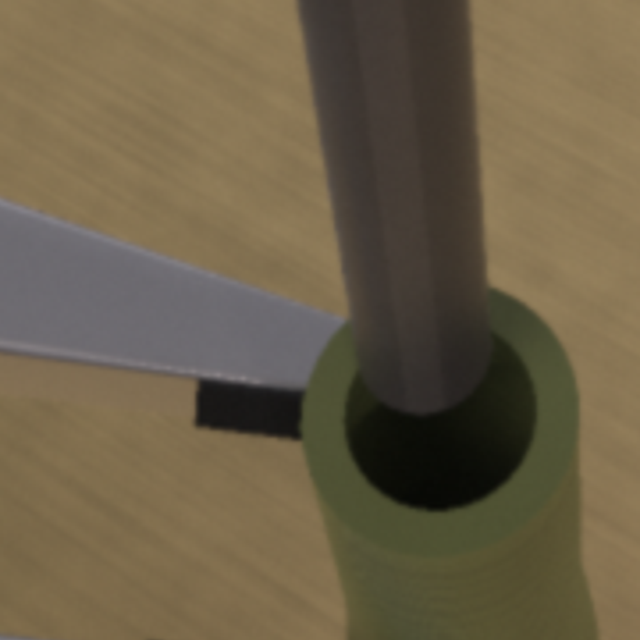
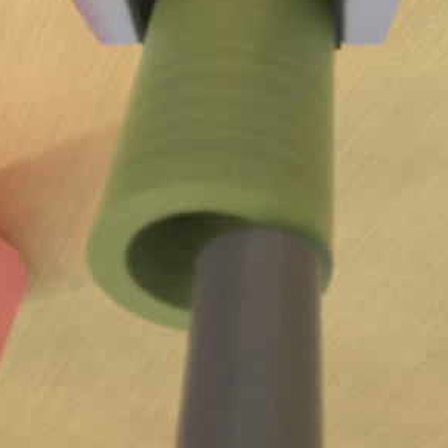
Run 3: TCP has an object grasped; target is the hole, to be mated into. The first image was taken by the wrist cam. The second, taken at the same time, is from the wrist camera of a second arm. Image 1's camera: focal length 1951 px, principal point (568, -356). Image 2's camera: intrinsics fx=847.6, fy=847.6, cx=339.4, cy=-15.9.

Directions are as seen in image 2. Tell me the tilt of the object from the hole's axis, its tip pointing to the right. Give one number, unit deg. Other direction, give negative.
-2

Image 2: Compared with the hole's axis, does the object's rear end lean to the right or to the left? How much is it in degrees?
2 deg right

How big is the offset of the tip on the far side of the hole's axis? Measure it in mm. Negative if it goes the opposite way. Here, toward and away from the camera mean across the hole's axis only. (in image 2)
-2.1

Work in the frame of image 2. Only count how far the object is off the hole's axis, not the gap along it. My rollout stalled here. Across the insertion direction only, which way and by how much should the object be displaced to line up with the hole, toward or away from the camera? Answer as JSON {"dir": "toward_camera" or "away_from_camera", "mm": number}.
{"dir": "away_from_camera", "mm": 2.1}

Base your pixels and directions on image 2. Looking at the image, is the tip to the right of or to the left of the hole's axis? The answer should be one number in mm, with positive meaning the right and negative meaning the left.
3.8

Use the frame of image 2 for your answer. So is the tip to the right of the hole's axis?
yes

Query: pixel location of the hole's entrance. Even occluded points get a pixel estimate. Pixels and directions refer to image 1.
(440, 411)

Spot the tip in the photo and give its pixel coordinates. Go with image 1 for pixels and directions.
(424, 347)

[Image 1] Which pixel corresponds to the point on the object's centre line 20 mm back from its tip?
(408, 207)

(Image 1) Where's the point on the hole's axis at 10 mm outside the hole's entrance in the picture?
(432, 352)

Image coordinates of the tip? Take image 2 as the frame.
(258, 267)

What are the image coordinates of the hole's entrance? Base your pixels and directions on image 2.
(210, 265)

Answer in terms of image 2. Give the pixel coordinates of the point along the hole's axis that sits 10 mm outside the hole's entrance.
(193, 385)

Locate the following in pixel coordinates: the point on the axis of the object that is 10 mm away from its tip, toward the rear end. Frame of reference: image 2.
(252, 392)

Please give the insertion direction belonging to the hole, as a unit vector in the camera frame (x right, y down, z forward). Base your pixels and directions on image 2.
[0.00, -0.59, 0.81]

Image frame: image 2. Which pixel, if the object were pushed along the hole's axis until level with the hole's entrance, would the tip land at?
(260, 253)

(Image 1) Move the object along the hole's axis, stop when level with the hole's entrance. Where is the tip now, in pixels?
(425, 354)
